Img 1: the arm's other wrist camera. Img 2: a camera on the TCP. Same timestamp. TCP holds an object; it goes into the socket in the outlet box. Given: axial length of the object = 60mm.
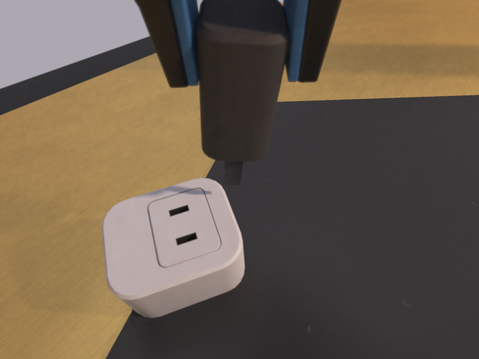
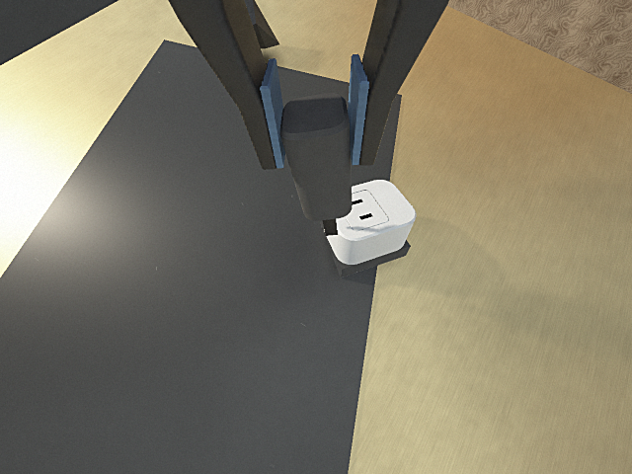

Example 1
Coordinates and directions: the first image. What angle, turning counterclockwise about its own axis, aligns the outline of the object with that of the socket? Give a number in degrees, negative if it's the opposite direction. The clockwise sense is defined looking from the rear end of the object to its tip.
19
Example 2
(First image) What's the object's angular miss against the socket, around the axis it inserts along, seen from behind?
19 degrees clockwise
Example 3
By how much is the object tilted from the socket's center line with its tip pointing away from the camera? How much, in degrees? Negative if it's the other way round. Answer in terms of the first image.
0
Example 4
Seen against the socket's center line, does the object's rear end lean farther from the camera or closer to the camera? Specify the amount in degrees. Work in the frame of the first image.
0 deg
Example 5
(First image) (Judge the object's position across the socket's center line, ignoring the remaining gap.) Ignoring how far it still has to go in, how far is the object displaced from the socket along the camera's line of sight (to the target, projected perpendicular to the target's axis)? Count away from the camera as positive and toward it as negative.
+13 mm
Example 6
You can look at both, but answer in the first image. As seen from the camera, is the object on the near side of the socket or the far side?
far
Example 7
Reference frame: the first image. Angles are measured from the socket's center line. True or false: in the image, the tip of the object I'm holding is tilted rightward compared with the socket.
False
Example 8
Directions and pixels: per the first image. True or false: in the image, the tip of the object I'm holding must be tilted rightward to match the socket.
True
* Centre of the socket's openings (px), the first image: [182, 224]
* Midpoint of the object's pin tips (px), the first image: [232, 171]
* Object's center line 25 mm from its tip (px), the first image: [235, 122]
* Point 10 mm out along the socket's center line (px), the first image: [177, 210]
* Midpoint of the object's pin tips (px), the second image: [331, 224]
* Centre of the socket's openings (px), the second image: [361, 209]
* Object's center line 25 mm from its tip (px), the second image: [325, 190]
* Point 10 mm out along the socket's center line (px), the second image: [363, 196]
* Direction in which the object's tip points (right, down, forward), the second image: [0.15, 0.56, 0.82]
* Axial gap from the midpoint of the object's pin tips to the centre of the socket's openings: 0.008 m
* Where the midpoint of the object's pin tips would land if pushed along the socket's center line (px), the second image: [330, 234]
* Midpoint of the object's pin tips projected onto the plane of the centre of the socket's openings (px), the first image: [233, 183]
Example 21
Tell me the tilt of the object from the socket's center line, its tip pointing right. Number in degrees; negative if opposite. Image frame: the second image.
6
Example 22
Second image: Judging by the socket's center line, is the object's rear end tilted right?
No
